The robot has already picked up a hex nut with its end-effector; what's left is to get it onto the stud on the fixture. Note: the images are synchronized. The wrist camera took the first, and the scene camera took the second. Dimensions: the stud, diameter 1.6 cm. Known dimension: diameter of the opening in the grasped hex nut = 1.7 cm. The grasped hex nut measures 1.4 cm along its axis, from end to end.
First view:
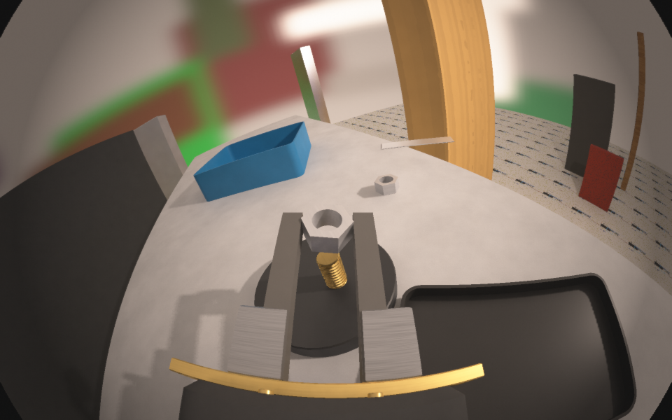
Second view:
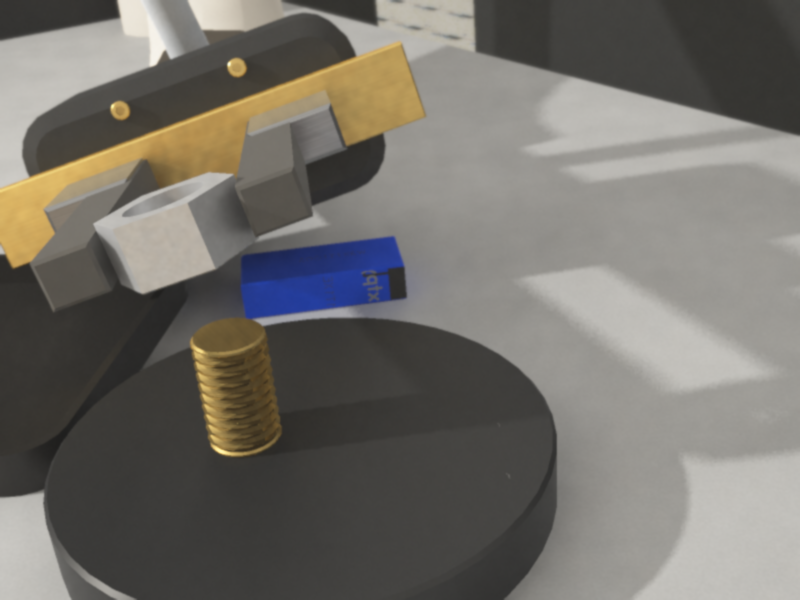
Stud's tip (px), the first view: (327, 256)
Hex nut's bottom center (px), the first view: (327, 235)
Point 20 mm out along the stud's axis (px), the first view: (318, 232)
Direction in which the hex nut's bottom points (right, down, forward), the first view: [0.00, 0.73, 0.68]
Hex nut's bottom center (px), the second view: (190, 262)
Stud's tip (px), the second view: (227, 334)
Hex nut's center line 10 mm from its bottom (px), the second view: (170, 216)
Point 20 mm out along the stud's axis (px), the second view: (212, 246)
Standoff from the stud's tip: 17.0 mm
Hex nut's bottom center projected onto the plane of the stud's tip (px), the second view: (204, 336)
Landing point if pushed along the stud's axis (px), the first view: (334, 255)
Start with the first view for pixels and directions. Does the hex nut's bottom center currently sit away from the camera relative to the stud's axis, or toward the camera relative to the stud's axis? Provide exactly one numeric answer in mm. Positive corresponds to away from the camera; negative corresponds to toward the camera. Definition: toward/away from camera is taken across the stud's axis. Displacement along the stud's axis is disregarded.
-1.7
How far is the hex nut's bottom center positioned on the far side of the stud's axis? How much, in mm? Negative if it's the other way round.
-1.7
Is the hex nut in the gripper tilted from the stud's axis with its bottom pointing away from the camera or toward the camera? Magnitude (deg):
13 deg away
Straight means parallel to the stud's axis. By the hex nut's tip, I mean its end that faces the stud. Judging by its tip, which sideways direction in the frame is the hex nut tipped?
Left
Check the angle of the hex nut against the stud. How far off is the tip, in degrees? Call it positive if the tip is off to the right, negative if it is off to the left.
-11°
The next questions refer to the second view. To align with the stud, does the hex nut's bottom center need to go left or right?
Right
